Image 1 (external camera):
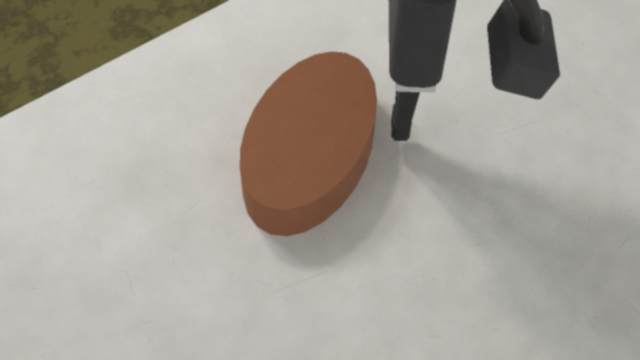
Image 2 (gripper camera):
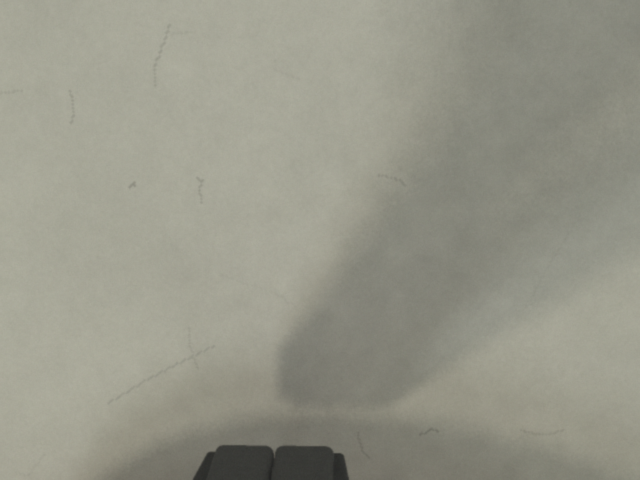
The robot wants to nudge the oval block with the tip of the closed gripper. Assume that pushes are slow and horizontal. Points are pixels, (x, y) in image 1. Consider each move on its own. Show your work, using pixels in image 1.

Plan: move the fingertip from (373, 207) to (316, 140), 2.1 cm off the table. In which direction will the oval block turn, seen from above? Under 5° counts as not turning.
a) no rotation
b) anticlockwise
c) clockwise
Center of mass: (310, 138)
The line of the push goes through the center of mass.
That leaves almost no lever to turn it.
Answer: a

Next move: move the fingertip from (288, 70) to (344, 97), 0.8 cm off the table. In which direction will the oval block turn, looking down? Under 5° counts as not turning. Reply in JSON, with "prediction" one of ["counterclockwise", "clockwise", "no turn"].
Center of mass: (310, 138)
Looking along the push, its line passes 5.1 cm left of the center of mass.
Pushing on the left turns it clockwise.
Answer: {"prediction": "clockwise"}

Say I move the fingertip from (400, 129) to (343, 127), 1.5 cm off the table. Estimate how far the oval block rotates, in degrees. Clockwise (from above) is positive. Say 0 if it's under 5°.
Center of mass: (310, 138)
Looking along the push, its line passes 1.2 cm right of the center of mass.
Pushing on the right turns it counterclockwise.
Answer: -9
